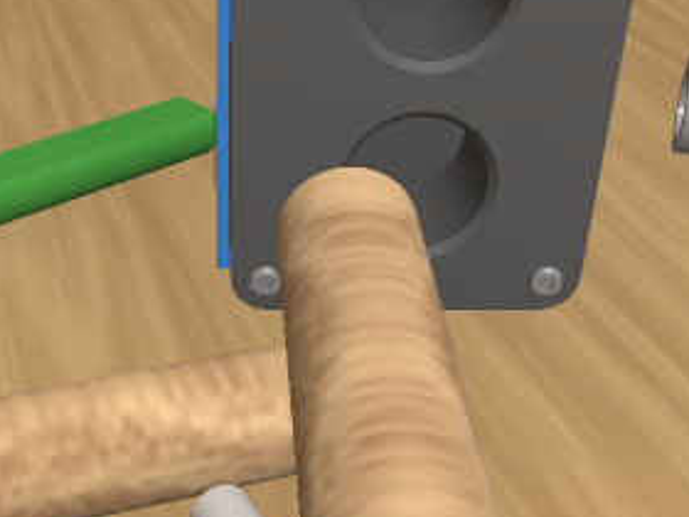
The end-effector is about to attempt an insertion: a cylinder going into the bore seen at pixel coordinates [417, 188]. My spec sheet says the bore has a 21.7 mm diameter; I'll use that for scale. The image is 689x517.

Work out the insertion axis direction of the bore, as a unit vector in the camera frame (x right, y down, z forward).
[0.00, -0.59, 0.81]
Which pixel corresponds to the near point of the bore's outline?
(402, 122)
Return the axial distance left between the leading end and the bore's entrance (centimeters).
2.38 cm
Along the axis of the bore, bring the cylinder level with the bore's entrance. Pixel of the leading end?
(333, 154)
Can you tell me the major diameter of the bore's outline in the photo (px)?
147 px
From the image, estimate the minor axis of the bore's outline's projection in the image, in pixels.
130 px
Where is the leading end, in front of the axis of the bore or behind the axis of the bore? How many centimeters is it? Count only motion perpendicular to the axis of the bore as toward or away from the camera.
in front, 0.88 cm
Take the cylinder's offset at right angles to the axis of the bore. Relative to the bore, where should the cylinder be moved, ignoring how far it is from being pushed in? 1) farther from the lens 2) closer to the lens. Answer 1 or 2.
1
